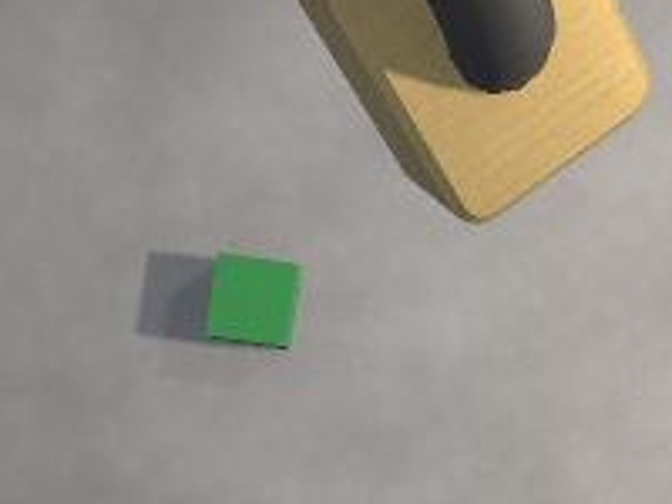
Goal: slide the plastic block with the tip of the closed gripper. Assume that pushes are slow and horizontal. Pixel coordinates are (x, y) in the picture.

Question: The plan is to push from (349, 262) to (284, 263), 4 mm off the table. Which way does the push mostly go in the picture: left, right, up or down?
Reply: left

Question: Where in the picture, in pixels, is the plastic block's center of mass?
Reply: (254, 302)

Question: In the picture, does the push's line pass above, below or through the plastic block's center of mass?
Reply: Above it

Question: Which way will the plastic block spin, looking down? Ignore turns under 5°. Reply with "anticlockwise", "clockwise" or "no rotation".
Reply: anticlockwise
